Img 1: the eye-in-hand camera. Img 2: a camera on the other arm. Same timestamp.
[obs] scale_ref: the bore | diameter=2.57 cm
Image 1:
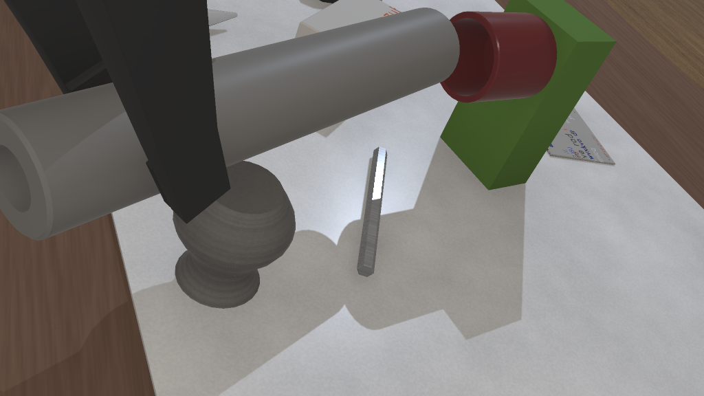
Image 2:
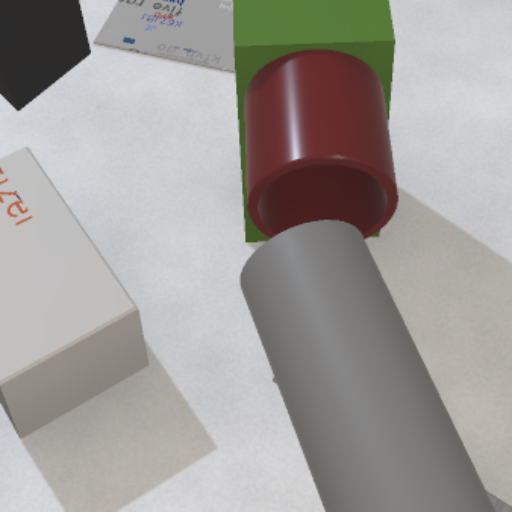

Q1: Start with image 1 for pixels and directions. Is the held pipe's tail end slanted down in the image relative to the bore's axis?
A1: yes
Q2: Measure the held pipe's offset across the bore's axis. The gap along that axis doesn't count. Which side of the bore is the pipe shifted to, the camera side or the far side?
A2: The far side, 3 mm.
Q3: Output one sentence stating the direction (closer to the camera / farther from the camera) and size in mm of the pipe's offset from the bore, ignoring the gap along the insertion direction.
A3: The pipe is 3 mm farther from the camera.
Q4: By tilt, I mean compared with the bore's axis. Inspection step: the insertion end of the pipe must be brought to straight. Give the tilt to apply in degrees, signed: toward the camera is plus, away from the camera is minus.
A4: 14°
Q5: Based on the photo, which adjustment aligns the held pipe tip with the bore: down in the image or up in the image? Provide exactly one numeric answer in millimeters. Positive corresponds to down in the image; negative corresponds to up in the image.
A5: 4
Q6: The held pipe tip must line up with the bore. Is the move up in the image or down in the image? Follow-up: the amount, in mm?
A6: down, 4 mm
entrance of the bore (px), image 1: (464, 57)
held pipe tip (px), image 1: (426, 46)
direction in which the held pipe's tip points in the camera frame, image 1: [0.63, -0.33, 0.71]
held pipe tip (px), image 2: (302, 263)
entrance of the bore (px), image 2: (322, 206)
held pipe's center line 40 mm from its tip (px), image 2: (384, 453)
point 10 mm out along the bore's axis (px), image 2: (326, 247)
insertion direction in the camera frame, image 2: [-0.05, -0.71, 0.70]
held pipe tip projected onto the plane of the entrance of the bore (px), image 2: (298, 202)
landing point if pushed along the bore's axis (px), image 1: (458, 46)
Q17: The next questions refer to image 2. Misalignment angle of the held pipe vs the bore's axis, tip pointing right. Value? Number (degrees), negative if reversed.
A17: -17
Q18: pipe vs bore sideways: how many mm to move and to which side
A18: 5 mm, right
